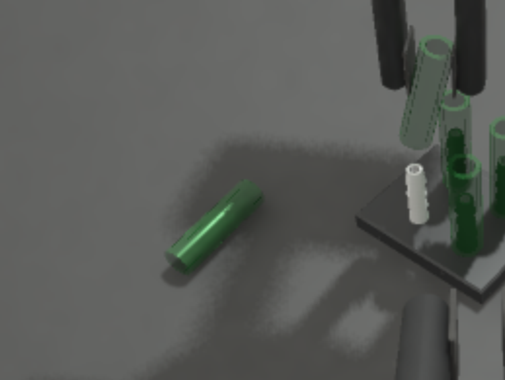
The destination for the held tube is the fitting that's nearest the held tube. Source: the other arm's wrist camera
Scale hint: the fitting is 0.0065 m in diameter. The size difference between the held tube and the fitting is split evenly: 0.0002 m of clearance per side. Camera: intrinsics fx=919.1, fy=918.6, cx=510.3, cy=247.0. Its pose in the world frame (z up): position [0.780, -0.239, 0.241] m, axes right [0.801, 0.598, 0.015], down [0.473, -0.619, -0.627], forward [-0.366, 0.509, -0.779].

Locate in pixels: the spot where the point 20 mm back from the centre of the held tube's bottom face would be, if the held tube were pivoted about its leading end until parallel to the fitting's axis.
(410, 89)

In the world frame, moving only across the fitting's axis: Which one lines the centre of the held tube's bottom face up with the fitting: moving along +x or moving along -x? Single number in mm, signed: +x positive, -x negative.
+2.7

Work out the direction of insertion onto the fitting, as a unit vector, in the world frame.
[0.00, 0.00, -1.00]

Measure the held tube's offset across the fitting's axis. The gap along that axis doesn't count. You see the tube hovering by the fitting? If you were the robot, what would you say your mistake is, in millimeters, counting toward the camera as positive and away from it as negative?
-5.0 mm

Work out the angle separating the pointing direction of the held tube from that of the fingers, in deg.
13

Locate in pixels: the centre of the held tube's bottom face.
(415, 138)

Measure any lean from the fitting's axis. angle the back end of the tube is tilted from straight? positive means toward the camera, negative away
+2°

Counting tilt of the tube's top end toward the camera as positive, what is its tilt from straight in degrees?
2°

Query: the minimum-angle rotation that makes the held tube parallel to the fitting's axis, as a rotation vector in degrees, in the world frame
[8, -11, 0]

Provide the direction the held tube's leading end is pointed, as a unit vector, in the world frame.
[-0.19, -0.13, -0.97]

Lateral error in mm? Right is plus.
1.2 mm

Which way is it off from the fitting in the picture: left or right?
Right

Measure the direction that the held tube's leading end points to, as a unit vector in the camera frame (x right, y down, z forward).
[-0.25, 0.60, 0.76]

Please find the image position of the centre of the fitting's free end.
(414, 169)

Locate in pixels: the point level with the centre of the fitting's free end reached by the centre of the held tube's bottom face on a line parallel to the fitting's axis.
(417, 157)

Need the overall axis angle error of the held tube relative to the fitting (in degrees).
13
